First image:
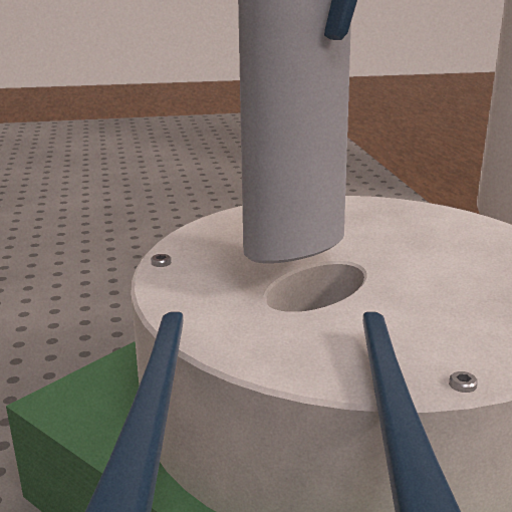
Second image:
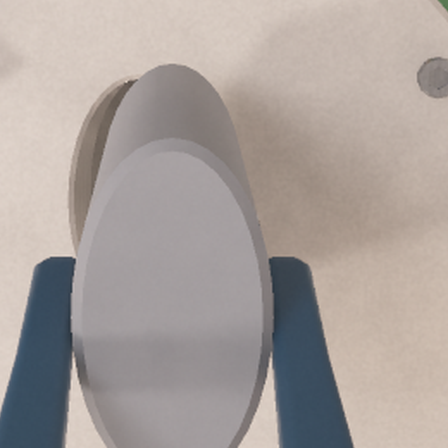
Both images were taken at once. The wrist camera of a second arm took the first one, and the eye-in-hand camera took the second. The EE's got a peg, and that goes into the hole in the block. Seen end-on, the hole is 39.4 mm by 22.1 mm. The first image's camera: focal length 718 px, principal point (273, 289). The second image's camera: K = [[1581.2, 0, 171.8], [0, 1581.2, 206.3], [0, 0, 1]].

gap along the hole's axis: 0.0119 m
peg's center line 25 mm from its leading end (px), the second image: (172, 224)

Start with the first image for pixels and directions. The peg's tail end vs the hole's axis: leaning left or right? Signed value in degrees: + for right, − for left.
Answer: -1
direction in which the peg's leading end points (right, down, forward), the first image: [0.00, 0.93, 0.36]

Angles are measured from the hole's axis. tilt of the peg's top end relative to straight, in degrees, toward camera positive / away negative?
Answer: -5°

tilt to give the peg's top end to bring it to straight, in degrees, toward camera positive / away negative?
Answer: +5°
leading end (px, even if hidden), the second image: (172, 190)
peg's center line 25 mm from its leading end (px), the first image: (296, 161)

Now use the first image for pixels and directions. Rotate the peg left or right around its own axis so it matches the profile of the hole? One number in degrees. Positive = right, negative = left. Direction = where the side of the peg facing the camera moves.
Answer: 0
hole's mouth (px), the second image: (141, 201)
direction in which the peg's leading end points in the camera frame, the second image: [0.00, -0.20, 0.98]
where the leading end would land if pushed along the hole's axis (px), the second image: (177, 181)
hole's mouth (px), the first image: (316, 284)
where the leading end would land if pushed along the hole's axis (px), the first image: (294, 282)
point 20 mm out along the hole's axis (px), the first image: (319, 222)

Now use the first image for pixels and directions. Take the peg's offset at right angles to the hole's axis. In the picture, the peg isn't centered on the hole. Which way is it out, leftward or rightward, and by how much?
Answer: Leftward, 6.8 mm

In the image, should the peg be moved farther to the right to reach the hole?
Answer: Yes

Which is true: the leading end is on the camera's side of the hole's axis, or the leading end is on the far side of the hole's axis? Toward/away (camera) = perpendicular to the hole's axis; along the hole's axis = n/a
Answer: far side

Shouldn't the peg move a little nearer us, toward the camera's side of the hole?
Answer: Yes
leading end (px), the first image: (295, 246)

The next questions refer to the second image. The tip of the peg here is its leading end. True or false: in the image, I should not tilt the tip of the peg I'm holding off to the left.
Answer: True

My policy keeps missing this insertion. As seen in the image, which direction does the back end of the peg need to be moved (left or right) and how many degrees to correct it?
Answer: Left, 4 degrees

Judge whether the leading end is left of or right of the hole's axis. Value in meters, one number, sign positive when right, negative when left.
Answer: 0.0059
